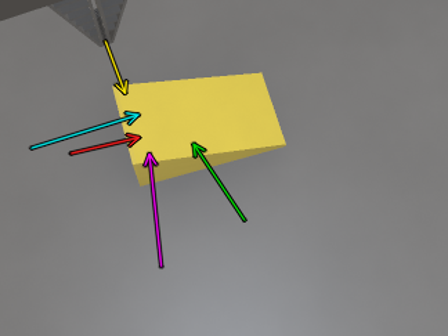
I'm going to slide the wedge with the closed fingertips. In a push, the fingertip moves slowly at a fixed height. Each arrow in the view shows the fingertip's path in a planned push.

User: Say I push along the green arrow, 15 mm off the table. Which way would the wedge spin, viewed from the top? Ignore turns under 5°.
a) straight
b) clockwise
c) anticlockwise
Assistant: a
